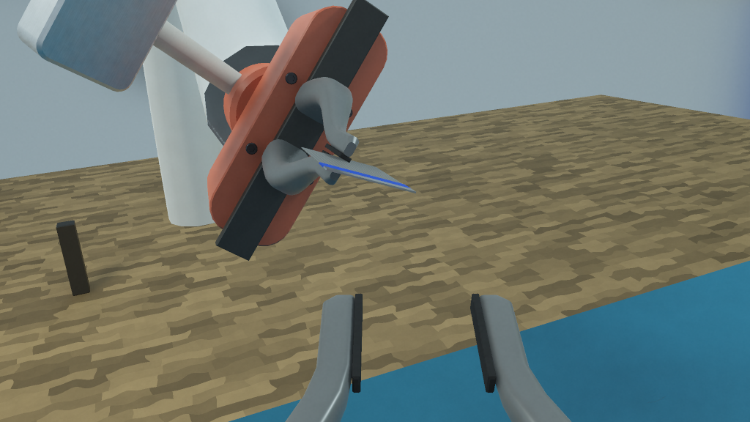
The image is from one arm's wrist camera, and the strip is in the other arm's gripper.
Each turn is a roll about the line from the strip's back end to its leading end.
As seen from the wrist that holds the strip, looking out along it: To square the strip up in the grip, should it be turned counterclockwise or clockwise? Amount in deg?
Counterclockwise, 14 degrees
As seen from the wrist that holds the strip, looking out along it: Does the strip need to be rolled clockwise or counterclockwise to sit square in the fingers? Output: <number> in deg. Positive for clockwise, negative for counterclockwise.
-14
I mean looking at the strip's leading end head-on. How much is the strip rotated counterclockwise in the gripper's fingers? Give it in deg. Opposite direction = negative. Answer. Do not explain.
+14
